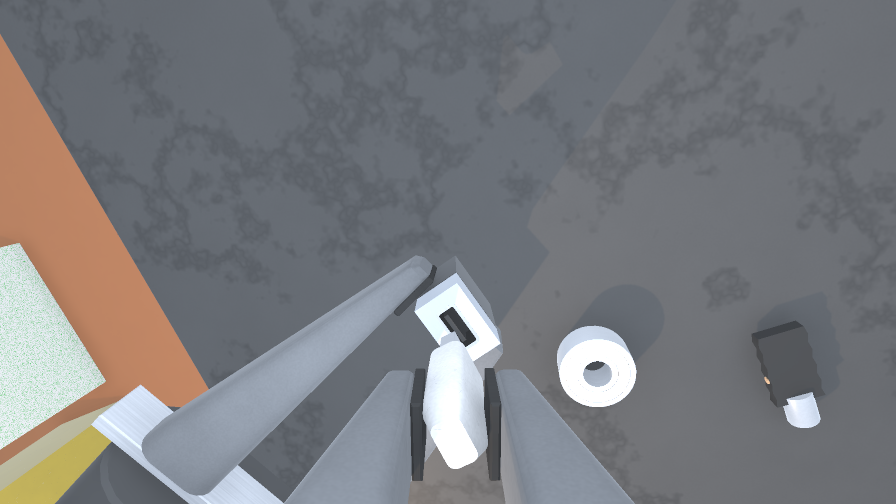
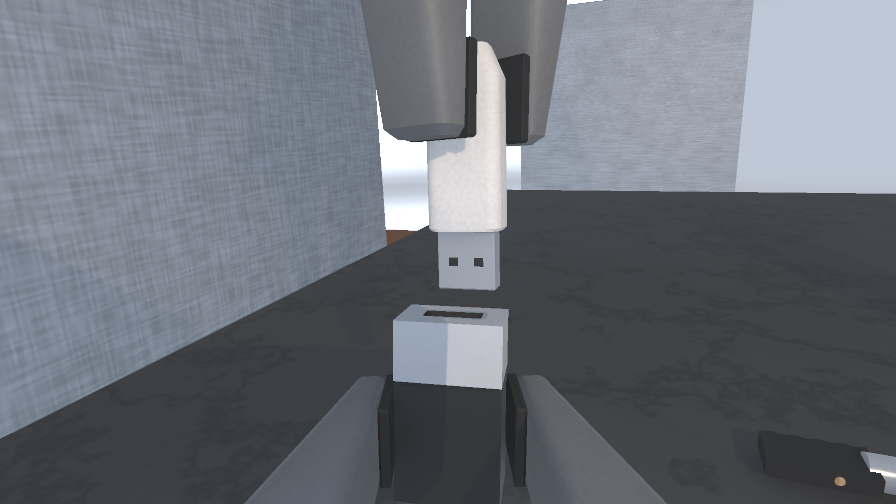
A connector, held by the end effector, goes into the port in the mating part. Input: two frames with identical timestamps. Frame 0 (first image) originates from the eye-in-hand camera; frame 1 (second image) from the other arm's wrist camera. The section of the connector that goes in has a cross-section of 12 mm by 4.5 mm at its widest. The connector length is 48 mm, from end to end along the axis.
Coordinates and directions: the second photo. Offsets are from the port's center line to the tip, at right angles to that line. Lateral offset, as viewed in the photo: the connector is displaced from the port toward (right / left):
Right
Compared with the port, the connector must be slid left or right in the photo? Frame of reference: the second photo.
Left
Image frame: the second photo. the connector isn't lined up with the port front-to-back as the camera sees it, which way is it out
forward, toward the camera
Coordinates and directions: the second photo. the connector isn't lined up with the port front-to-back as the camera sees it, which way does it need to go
back, away from the camera
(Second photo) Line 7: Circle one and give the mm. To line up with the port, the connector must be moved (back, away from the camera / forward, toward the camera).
Back, away from the camera, 3.6 mm
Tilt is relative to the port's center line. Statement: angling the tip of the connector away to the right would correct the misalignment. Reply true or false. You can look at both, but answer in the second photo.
false
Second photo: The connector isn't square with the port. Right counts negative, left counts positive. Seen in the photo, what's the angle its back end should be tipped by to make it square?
-2°
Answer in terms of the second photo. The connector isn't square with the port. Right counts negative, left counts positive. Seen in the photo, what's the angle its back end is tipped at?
2°
